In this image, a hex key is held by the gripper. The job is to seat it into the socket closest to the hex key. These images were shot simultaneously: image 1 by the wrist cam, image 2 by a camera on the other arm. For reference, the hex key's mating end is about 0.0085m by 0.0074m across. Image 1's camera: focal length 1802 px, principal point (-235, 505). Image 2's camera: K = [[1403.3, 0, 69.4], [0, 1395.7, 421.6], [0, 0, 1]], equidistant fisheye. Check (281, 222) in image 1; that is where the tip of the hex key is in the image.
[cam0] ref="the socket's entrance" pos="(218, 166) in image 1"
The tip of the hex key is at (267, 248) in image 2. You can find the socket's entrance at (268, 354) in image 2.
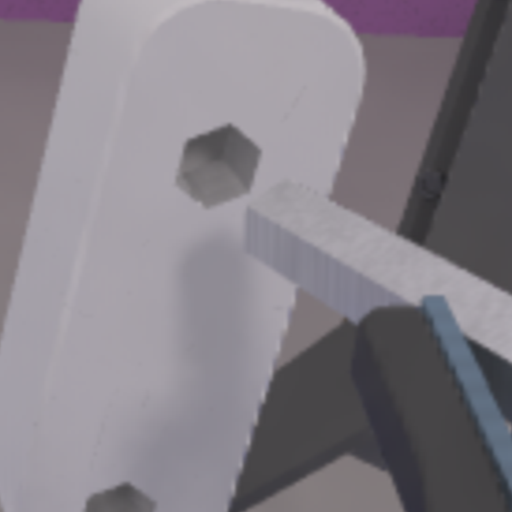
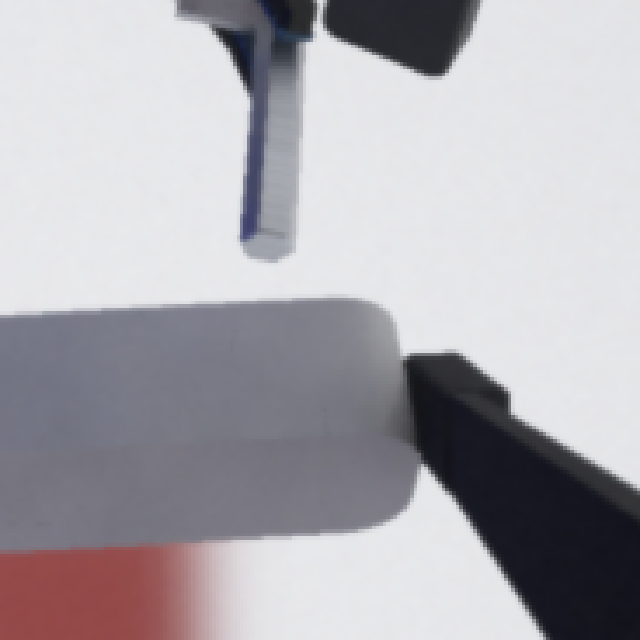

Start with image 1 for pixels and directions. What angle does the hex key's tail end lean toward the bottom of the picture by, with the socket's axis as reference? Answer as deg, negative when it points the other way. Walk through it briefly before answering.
Tip at (281, 222)
30 mm back along its center line: (439, 315)
If it were straight, that would be at (400, 370)
The difference has a component of 53.4 px toward the top of the picture
At about 12.12 px/mm, that's 53.4 / 12.12 = 4.4 mm
Its tail end leans asin(4.4 / 30) = 8° that way, so its tip points toward the bottom of the picture
Final answer: -8

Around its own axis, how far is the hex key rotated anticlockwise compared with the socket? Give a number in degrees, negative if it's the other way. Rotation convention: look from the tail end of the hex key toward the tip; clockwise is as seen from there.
12

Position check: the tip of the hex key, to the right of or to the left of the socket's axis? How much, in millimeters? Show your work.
Tip at (281, 222), socket at (218, 166)
Gap along the axis ≈ 19.0 mm
Pushed straight in, it lands at (224, 151)
Its miss has a component of 4.0 px to the right
Scale that way ≈ 9.84 px/mm
Offset = 4.0 / 9.84 = 0.4 mm
Final answer: right, 0.4 mm

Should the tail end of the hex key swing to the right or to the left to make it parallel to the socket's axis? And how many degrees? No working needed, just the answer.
left, 4°

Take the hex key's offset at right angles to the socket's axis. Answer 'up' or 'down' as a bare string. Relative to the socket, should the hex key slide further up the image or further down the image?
down

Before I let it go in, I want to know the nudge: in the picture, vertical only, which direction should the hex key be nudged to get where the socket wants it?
Down
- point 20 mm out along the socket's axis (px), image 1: (278, 244)
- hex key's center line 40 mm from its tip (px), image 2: (279, 56)
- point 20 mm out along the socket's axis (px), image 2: (254, 244)
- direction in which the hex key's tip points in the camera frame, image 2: [-0.14, 0.85, -0.50]
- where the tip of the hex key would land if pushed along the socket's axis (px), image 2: (281, 353)
